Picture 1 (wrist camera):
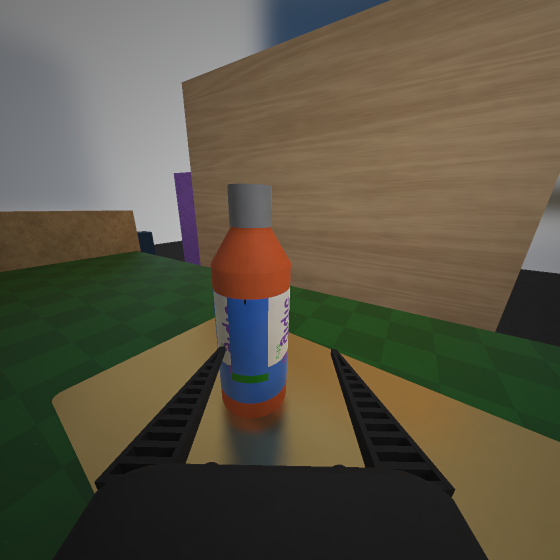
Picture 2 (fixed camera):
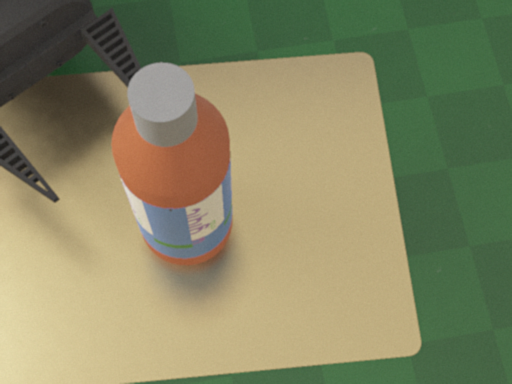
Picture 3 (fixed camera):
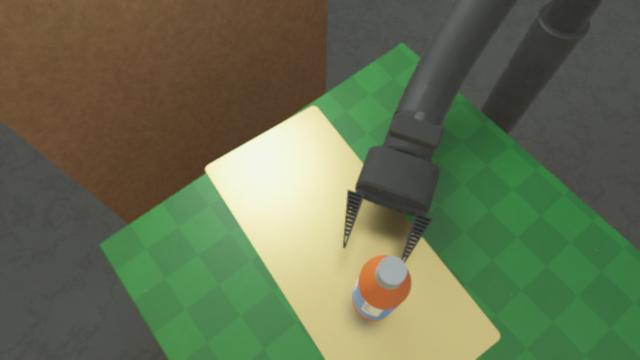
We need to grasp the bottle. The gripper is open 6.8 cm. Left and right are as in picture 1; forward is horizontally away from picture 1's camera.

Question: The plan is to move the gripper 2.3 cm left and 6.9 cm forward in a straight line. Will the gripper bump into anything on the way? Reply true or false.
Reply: true
